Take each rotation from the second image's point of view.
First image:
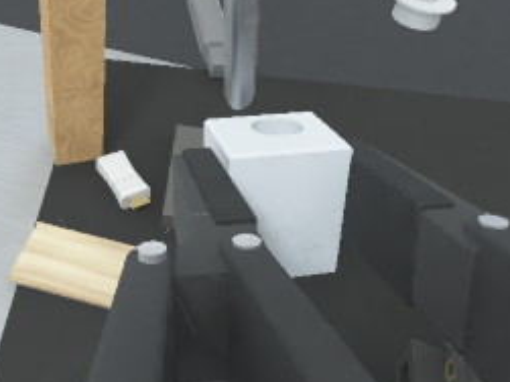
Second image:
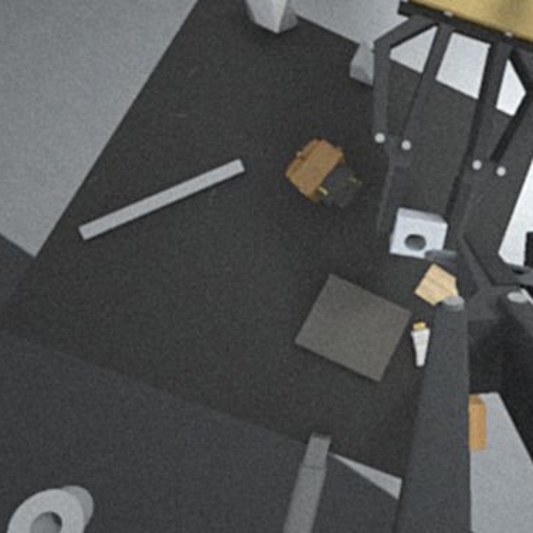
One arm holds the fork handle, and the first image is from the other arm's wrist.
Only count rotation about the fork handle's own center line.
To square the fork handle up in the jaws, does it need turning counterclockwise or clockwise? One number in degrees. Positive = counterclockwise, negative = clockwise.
-12
